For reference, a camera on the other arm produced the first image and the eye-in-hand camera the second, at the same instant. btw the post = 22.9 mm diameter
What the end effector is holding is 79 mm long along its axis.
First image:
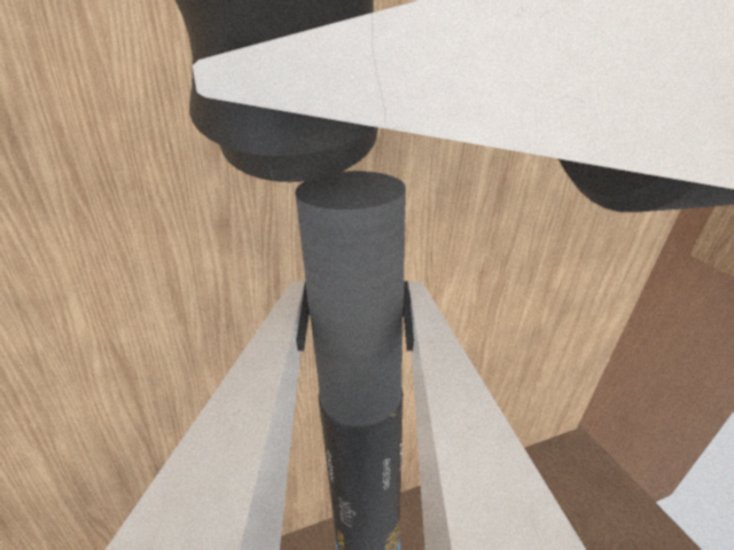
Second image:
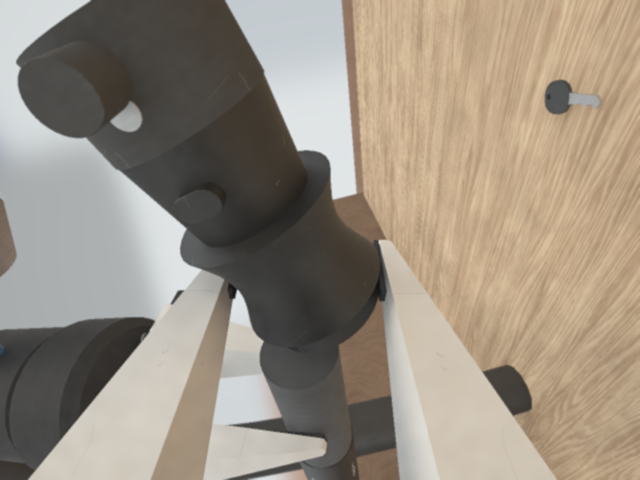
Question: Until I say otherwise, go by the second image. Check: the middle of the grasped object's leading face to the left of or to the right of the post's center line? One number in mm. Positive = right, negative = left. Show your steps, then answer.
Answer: Leading end at x=324, y=301, post at x=298, y=350
Gap along the axis ≈ 9.8 mm
Pushed straight on, it lands at x=328, y=322
Its miss has a component of 34.9 px right
Scale that way ≈ 3.42 px/mm
Offset = 34.9 / 3.42 = 10.2 mm
So: 10.2
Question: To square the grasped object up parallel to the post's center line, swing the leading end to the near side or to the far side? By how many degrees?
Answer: 7 deg to the far side
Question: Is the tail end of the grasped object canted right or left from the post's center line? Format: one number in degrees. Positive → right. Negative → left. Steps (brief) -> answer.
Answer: Leading end at x=324, y=301
50 mm back along its center line: x=219, y=156
If it were straight, that would be at x=297, y=138
The difference has a component of 81.6 px left
At about 5.0 px/mm, that's 81.6 / 5.0 = 16.3 mm
Its tail end leans asin(16.3 / 50) = 19° that way, so its leading end points right
So: -19
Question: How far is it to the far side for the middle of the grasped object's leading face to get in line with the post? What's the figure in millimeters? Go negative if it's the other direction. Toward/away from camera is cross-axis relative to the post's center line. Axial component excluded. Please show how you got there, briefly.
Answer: The second image: leading end at x=324, y=301, post at x=298, y=350
The first image: leading end at x=299, y=132, post at x=350, y=188
Let g be the gap along the axis, d the offset away from the second image's camera, and s the offset to the right in the second image
s ≈ 10.2 mm
In the second image it looks 10.7 mm out along the axis: 0.55 g + 0.83 d - 0.07 s = 10.7
In the first image it looks 11.8 mm out along the axis: 0.94 g - 0.1 d + 0.32 s = 11.8
Solving: g = 9.8 mm, d = 7.2 mm
So: -7.2
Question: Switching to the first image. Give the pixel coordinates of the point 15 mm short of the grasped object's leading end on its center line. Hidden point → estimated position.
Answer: x=288, y=59
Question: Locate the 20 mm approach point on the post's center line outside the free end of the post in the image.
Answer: x=345, y=82
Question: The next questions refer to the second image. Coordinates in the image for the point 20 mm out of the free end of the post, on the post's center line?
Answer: x=286, y=307
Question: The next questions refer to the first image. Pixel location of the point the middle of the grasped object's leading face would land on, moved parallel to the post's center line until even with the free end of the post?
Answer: x=304, y=178
